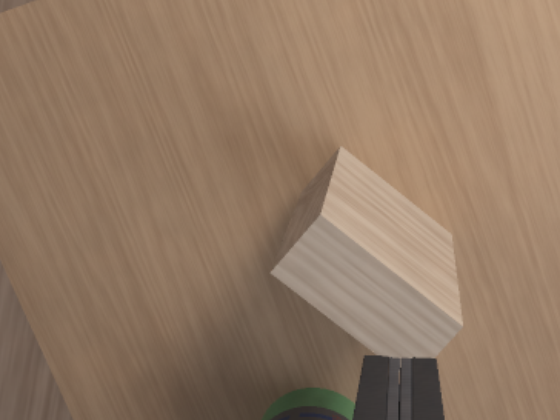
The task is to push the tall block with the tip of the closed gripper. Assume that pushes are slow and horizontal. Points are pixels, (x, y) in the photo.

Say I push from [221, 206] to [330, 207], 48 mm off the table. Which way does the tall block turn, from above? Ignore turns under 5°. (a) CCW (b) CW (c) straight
b
